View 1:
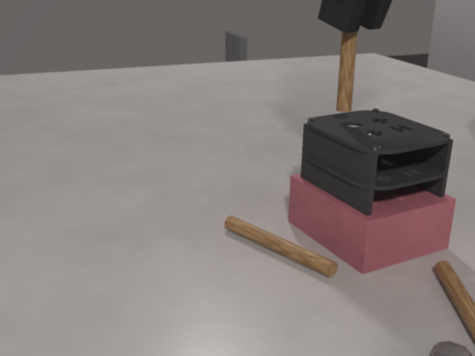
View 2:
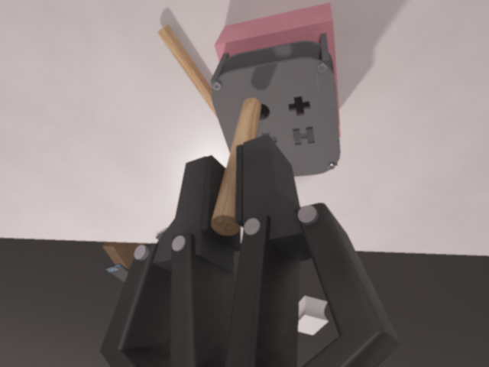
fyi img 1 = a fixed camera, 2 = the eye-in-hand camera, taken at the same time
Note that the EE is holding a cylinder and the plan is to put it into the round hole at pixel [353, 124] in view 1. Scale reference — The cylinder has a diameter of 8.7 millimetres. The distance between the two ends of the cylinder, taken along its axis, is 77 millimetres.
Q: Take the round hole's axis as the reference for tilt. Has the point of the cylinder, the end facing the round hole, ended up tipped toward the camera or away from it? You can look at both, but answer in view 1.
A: Toward the camera
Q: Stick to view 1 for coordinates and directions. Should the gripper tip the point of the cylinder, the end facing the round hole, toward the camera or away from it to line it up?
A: Away from it
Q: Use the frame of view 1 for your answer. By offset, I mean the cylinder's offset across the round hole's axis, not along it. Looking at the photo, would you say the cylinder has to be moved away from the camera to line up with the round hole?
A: No
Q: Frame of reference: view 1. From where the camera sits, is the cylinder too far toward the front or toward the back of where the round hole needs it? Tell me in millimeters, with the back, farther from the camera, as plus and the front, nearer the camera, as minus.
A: +4 mm
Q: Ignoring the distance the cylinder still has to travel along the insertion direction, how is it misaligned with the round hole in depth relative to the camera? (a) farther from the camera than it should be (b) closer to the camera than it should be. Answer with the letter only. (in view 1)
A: a
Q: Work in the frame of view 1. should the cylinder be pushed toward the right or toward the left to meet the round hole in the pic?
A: toward the right
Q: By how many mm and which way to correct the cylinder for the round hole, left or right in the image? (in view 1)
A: 6 mm right
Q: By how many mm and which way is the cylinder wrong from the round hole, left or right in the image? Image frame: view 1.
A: 6 mm left
